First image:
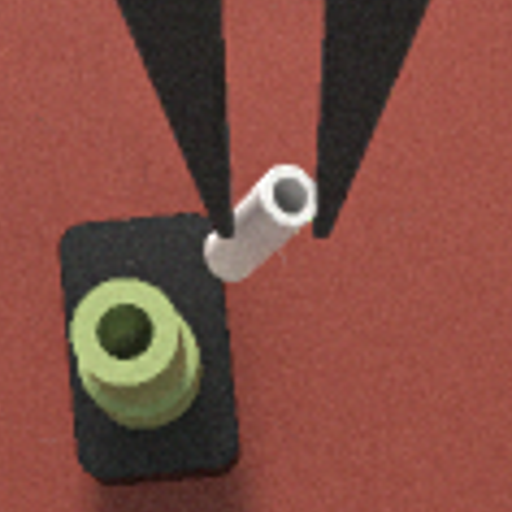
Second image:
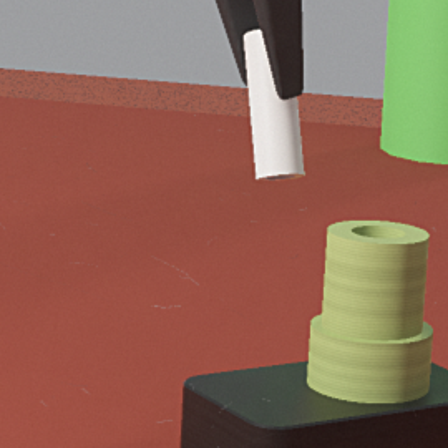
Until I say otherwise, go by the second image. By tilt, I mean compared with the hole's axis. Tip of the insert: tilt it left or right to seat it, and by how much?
Left by 9°
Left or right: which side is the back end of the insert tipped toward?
Left
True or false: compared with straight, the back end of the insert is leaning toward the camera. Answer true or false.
false
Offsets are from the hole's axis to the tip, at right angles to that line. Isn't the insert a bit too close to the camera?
No
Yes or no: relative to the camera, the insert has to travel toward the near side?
Yes
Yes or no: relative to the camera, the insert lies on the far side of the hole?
Yes
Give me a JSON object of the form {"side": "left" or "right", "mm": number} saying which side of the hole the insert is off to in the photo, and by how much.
{"side": "left", "mm": 19}
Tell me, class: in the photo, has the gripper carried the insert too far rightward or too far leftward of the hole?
It has carried it too far leftward.
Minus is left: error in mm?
-19 mm
